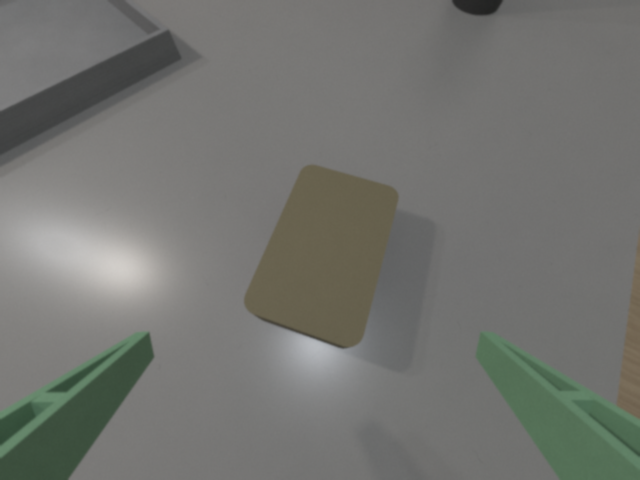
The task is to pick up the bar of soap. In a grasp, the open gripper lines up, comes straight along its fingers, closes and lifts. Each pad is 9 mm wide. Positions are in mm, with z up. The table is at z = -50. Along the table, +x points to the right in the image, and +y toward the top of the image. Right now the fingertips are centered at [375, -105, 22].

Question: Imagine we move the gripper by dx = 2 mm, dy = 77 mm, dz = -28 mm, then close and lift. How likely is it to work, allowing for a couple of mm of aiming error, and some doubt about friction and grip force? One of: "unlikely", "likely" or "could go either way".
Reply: unlikely
